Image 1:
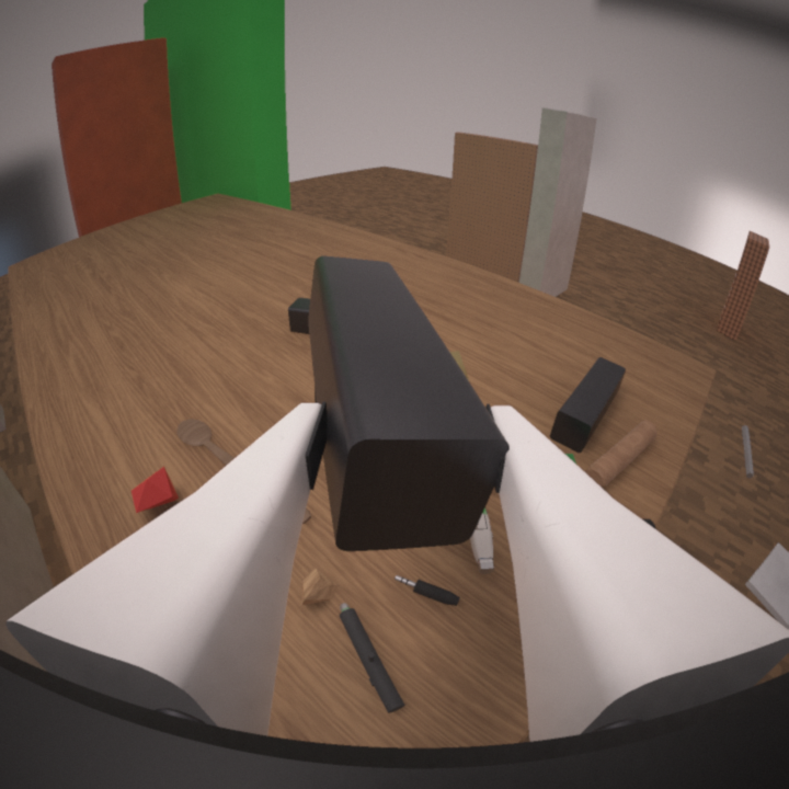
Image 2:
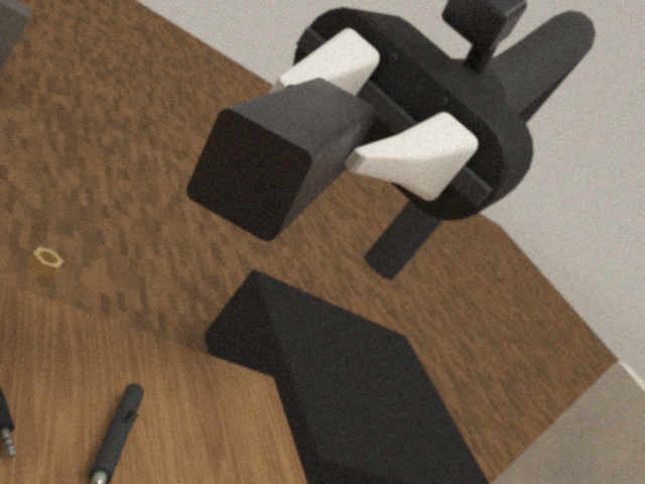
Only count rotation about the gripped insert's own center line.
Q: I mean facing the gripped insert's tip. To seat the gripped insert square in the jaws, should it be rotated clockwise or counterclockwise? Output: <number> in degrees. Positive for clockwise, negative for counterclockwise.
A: 10.5
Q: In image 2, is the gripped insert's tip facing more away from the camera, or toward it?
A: Toward
